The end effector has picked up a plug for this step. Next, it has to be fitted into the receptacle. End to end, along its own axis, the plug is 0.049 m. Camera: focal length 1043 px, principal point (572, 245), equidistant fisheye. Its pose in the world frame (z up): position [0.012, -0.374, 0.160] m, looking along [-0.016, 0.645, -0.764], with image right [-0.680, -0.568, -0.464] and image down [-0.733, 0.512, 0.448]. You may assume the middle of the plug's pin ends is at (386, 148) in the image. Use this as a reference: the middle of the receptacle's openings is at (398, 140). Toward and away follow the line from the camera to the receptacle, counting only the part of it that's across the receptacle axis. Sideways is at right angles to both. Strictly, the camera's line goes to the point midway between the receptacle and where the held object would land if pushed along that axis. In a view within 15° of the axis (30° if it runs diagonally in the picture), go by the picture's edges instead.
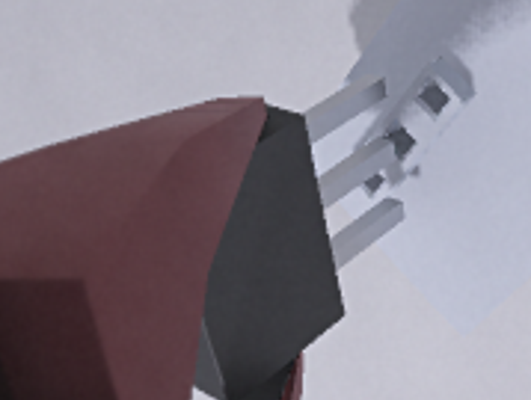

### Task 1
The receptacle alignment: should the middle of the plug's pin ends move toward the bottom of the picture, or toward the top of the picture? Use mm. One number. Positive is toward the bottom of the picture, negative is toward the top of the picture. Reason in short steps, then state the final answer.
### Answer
Tip at (386, 148), receptacle at (398, 140)
Gap along the axis ≈ 3.4 mm
Pushed straight in, it lands at (398, 140)
Its miss has a component of 0.0 px toward the top of the picture
Scale that way ≈ 5.76 px/mm
Offset = 0.0 / 5.76 = 0.0 mm
So: 0.0

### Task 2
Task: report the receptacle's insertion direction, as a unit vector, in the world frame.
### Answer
[0.00, 0.00, -1.00]

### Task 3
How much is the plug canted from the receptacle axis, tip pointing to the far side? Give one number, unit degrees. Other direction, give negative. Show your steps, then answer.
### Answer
If it were straight, the plug would be seen about 45° from end-on
It's seen about 52° from end-on
Its back end leans 52 - 45 = 7° to the far side, so its tip points to the near side
So: -7

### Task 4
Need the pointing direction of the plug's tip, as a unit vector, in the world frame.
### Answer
[-0.01, -0.12, -0.99]

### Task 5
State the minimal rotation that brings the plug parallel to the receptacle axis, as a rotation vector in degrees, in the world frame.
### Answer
[7, 0, 0]

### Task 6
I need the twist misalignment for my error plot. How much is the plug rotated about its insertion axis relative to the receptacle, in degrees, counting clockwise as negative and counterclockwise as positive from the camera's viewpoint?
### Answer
40°

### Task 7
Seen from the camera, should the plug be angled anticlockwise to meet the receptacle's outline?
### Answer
No

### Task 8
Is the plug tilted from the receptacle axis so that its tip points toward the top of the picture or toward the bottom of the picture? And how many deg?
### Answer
1° up

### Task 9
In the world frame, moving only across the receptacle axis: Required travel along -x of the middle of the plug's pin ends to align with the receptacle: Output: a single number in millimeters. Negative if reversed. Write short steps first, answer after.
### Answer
Move toward the bottom of the picture ≈ 0.0 mm, along [-0.97, 0.24, 0.00]
Move to the far side ≈ -0.1 mm, along [0.24, 0.97, 0.00]
x: 0.0 × -0.97 + -0.1 × 0.24 = 0.0 mm
So: 0.0

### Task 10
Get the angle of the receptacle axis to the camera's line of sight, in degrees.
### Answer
44

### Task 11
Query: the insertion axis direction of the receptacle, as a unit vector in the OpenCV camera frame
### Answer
[0.46, -0.45, 0.76]
